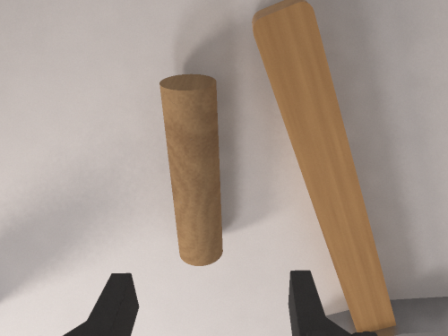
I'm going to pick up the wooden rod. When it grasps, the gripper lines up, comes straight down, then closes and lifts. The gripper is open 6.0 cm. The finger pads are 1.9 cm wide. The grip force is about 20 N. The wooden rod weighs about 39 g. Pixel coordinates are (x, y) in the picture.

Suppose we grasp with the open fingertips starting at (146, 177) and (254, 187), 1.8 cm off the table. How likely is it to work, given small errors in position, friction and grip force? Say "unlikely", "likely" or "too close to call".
too close to call
